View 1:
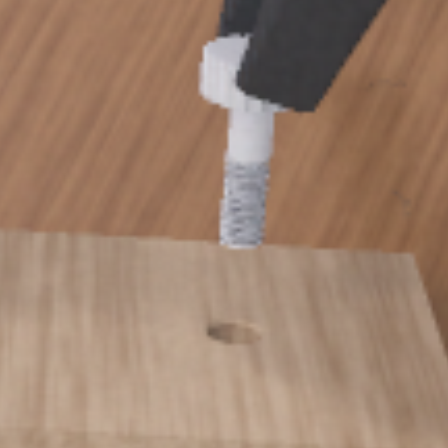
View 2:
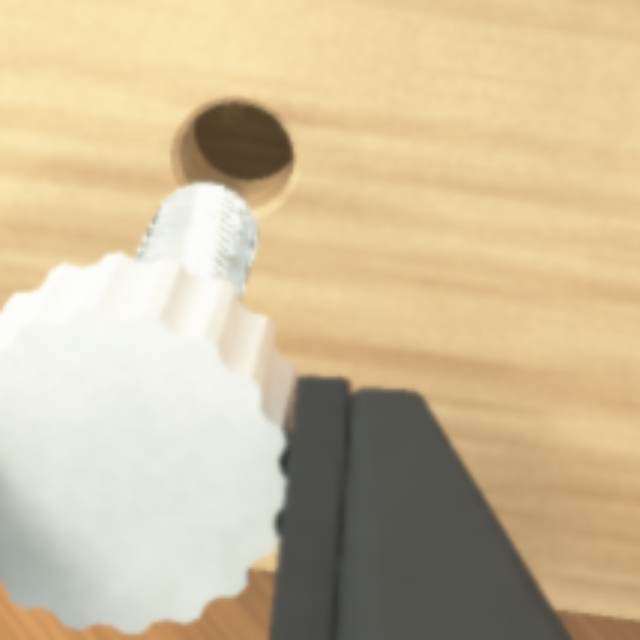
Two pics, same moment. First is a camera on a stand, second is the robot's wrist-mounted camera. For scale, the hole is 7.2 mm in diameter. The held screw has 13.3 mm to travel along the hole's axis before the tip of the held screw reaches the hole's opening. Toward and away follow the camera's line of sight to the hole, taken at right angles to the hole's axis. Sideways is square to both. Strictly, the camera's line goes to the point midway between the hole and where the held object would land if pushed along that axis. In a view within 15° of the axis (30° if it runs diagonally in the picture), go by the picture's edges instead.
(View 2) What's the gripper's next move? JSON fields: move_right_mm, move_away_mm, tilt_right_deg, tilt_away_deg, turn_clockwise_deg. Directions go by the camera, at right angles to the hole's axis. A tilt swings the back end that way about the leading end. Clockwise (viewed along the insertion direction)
{"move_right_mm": 0.1, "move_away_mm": 0.3, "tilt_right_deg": 0, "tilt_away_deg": 0, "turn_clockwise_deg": 0}
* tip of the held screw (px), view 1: (240, 241)
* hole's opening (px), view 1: (234, 331)
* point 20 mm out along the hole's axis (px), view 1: (247, 195)
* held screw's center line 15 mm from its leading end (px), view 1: (250, 136)
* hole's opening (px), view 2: (236, 159)
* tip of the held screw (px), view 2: (206, 232)
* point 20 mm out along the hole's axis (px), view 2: (186, 285)
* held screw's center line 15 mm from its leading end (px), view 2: (160, 349)
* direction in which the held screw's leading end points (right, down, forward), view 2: [0.03, -0.26, 0.96]
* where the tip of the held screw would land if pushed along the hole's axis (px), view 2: (236, 154)
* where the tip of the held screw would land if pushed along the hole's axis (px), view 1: (232, 331)

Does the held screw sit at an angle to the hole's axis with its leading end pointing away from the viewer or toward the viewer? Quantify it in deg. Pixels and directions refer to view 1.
0 degrees
